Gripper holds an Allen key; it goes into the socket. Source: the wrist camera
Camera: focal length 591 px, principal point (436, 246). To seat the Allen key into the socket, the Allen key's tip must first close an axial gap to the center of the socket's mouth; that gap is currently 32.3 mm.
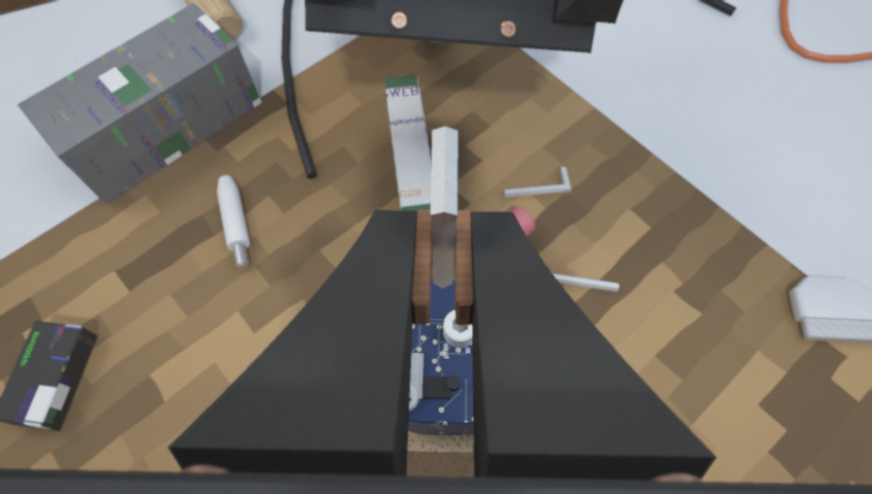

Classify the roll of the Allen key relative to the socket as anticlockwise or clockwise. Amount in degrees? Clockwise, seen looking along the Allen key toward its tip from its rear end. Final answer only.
0 degrees
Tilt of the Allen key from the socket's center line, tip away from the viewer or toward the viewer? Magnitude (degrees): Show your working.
Tip at (442, 278)
30 mm back along its center line: (443, 204)
If it were straight, that would be at (444, 189)
The difference has a component of 15.3 px toward the viewer
At about 6.58 px/mm, that's 15.3 / 6.58 = 2.3 mm
Its rear end leans asin(2.3 / 30) = 4° that way, so its tip points away from the viewer
Answer: 4 degrees away
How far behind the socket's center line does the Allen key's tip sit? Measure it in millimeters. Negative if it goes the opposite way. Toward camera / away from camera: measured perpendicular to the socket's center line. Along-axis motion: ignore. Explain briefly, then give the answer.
Tip at (442, 278), socket at (460, 324)
Gap along the axis ≈ 32.3 mm
Pushed straight in, it lands at (442, 334)
Its miss has a component of 11.3 px toward the viewer
Scale that way ≈ 4.22 px/mm
Offset = 11.3 / 4.22 = 2.7 mm
Answer: -2.7
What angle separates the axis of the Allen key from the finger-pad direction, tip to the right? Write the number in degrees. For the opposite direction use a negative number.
0
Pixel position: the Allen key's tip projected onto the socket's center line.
(466, 266)
